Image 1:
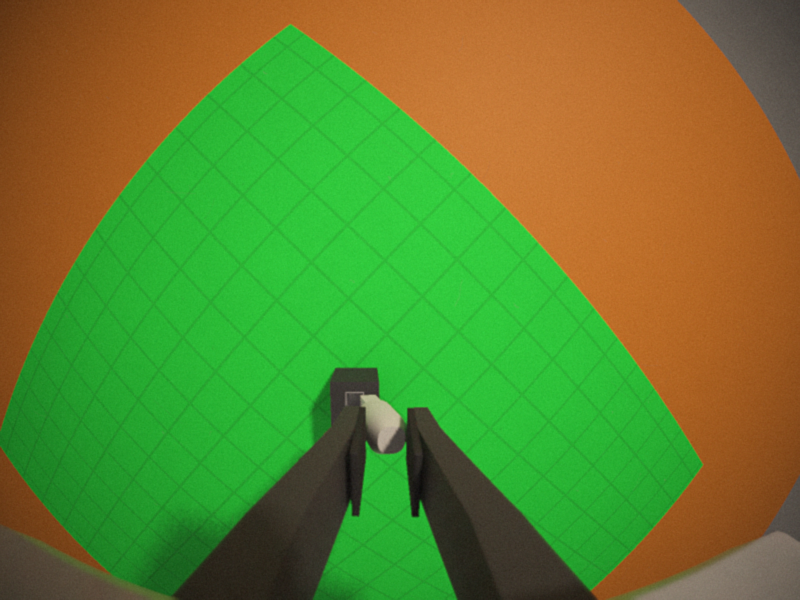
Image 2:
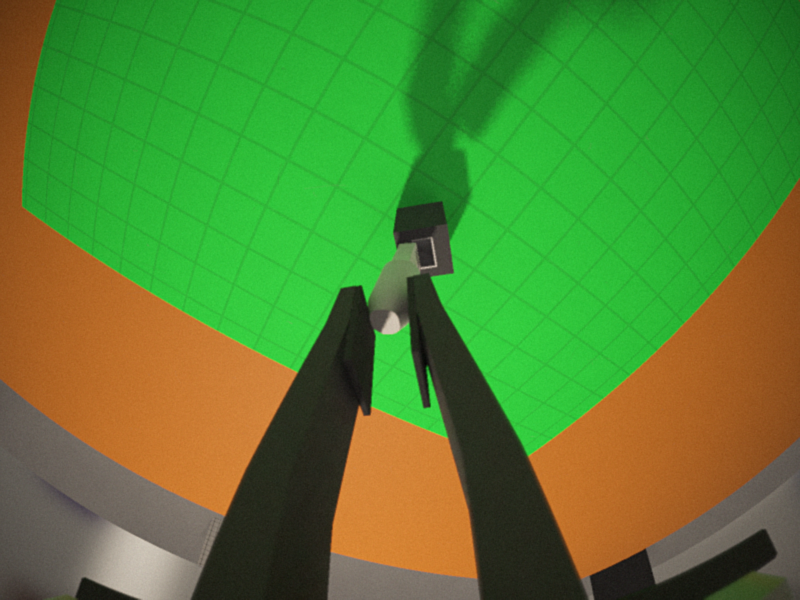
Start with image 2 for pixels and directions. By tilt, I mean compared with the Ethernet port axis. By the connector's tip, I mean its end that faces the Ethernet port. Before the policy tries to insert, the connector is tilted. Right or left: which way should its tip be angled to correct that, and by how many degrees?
Left, 10.3 degrees
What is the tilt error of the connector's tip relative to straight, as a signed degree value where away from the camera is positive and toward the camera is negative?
-4.5°
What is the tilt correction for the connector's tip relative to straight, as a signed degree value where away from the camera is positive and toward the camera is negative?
+4.5°
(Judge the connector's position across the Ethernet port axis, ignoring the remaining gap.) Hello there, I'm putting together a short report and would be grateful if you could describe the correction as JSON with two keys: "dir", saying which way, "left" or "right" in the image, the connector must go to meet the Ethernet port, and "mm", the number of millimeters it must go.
{"dir": "right", "mm": 5.6}
